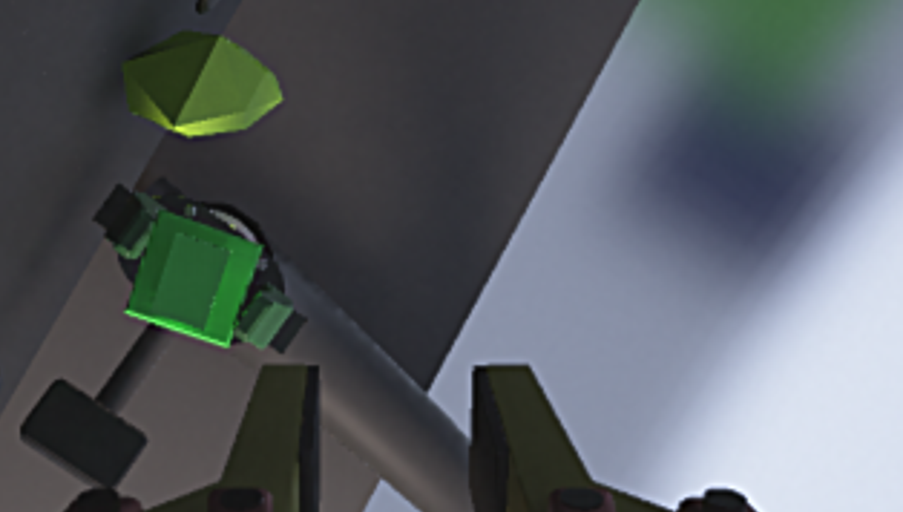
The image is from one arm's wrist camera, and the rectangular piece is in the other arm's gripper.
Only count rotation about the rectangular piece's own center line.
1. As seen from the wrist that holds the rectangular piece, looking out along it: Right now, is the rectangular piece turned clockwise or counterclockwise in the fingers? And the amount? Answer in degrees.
16.8 degrees clockwise
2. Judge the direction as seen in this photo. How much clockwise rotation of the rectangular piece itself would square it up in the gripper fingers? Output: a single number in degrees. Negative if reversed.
16.8
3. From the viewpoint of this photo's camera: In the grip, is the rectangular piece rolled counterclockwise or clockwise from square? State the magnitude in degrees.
16.8 degrees counterclockwise
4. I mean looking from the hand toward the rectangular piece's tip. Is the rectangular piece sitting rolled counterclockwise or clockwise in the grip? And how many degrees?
16.8 degrees clockwise
